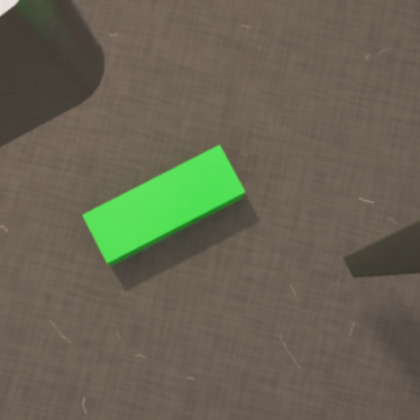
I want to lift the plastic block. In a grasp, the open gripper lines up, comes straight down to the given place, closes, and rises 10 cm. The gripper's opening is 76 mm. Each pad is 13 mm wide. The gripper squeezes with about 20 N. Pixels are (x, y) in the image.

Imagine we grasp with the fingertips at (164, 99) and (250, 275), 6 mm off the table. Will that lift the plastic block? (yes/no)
yes
